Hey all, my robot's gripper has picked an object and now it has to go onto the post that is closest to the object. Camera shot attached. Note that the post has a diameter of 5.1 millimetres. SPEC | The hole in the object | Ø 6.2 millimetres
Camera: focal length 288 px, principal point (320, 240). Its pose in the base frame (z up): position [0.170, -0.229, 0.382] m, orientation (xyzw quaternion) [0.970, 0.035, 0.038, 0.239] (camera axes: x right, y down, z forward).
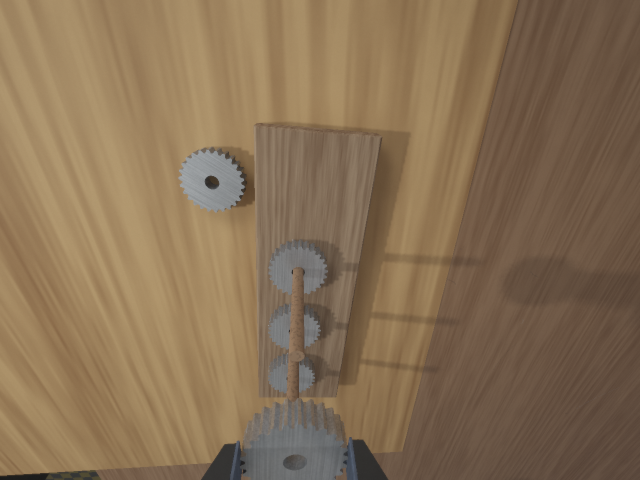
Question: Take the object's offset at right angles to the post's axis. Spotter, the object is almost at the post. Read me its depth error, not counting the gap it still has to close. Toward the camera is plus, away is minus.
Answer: -8.9 mm
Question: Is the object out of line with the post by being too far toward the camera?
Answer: No
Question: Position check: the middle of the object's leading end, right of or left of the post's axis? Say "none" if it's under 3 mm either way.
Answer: none
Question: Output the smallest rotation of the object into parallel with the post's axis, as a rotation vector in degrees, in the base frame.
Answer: [6, -1, 0]
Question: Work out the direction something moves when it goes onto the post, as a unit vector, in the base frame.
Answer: [0.00, 0.00, -1.00]
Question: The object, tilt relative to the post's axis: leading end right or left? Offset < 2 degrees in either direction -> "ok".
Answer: ok
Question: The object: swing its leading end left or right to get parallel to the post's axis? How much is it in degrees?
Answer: right, 1 degree
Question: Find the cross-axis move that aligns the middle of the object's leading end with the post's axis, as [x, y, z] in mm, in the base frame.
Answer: [-0.3, 8.9, 0.0]
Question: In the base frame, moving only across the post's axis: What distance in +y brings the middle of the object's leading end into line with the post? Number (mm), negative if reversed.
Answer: 8.9
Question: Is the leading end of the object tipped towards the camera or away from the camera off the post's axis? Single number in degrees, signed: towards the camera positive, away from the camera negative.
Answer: -6
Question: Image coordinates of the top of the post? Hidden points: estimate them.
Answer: (296, 356)
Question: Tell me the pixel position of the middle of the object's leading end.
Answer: (295, 434)
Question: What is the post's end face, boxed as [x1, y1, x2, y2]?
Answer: [288, 350, 304, 361]
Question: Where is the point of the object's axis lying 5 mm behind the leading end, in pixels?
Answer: (295, 453)
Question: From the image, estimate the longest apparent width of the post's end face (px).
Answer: 16 px
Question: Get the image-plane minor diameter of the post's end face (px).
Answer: 11 px
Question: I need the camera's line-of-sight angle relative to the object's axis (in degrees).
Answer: 55 degrees
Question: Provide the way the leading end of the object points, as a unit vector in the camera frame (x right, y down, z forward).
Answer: [-0.07, -0.36, 0.93]
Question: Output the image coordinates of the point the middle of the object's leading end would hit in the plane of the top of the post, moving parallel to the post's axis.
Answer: (296, 374)
